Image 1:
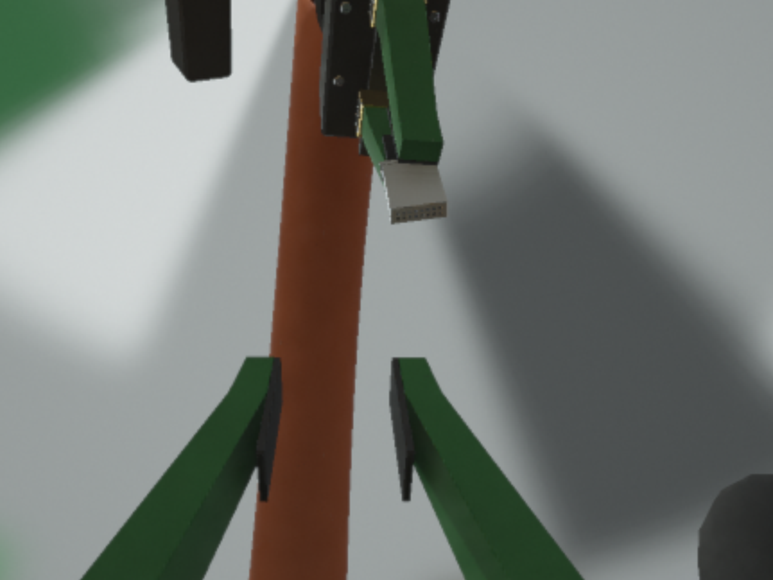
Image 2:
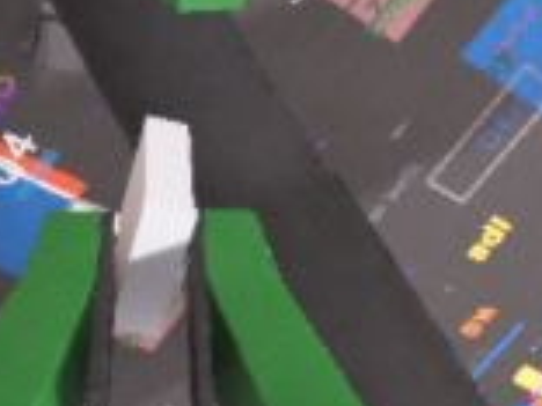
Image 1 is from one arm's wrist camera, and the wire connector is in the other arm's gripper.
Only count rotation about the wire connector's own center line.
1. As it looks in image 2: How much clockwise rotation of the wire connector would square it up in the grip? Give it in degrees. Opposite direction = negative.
-13.4
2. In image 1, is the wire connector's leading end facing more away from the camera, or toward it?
toward
